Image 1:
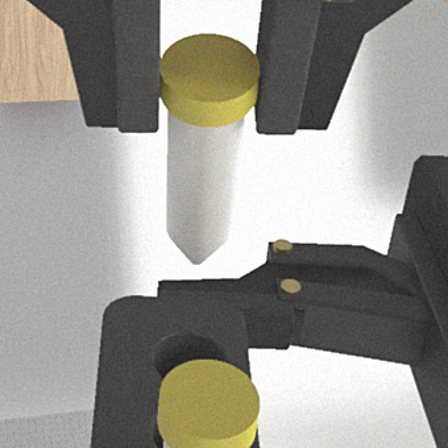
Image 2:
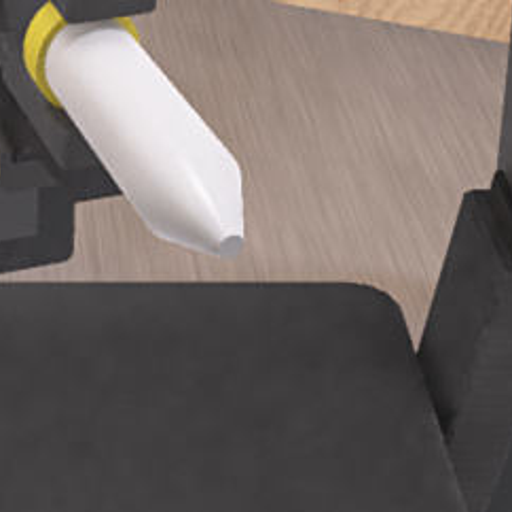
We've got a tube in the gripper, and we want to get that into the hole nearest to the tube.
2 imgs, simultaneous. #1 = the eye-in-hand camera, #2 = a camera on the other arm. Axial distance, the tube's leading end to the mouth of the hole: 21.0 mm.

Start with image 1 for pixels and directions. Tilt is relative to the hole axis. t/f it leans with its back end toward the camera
true
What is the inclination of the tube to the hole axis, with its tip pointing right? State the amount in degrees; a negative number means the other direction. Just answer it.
1.0
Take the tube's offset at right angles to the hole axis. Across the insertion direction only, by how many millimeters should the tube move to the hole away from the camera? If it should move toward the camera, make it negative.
-5.5 mm
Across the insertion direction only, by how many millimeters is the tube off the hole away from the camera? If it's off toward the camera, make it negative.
+5.5 mm
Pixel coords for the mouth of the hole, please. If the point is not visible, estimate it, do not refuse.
(189, 358)
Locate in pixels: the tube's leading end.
(196, 258)
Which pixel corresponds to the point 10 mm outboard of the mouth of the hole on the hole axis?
(193, 321)
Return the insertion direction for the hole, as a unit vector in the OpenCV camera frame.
[-0.06, 0.86, 0.51]
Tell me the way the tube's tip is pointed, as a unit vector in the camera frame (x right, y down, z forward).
[-0.01, 0.67, 0.74]
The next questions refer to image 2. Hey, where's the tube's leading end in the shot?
(231, 246)
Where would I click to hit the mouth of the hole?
(200, 375)
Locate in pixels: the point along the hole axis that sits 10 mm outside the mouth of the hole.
(190, 310)
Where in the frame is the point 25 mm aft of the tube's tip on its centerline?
(146, 135)
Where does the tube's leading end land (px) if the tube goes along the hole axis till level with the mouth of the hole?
(256, 376)
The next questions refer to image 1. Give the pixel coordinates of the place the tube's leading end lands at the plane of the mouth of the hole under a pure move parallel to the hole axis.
(188, 338)
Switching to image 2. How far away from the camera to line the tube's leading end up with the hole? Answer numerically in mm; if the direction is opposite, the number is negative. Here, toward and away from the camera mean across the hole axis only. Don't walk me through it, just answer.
-1.4
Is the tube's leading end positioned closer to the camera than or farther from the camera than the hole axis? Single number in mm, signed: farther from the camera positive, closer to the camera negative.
1.4
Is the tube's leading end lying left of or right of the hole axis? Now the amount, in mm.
5.3 mm right
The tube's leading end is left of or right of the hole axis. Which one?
Right
